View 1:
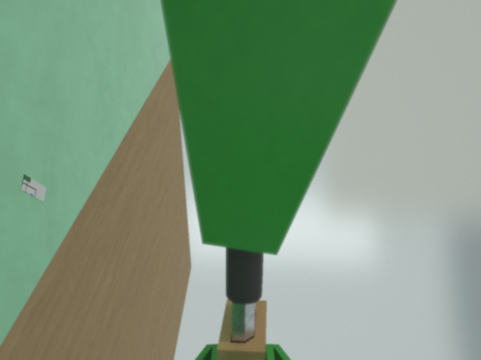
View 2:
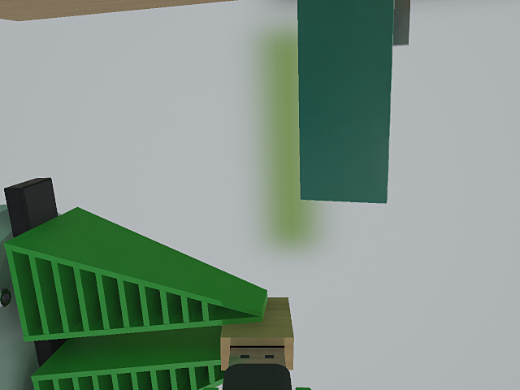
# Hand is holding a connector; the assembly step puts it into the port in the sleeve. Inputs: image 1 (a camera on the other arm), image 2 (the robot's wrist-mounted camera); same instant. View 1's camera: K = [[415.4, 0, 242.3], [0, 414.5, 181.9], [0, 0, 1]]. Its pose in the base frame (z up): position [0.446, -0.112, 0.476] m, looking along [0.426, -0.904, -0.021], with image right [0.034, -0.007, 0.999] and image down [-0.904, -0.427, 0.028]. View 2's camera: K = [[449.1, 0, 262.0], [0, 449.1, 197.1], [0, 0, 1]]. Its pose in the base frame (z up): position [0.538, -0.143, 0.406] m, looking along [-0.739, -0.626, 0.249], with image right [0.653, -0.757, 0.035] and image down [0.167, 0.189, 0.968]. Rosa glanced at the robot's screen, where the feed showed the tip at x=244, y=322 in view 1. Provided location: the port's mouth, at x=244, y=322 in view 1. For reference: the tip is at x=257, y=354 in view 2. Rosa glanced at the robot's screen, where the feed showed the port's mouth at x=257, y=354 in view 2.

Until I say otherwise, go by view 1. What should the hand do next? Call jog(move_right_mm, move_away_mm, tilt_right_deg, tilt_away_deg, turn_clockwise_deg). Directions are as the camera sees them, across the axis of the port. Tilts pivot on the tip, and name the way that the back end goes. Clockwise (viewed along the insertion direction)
jog(-0.1, 0.0, 0, 0, 0)
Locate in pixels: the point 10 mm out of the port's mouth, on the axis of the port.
x=244, y=281
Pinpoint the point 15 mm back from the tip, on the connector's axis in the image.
x=245, y=259
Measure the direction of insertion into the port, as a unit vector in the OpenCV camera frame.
[-0.01, 0.97, 0.26]
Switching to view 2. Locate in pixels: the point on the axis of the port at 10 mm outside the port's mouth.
x=257, y=377
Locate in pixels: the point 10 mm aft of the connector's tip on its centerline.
x=257, y=378
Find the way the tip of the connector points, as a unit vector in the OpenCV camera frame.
[-0.01, -0.24, 0.97]
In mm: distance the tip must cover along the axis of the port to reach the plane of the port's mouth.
0 mm
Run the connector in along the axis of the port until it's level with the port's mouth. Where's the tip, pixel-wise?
x=257, y=354
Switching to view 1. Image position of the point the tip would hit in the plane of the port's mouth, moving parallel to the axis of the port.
x=244, y=322
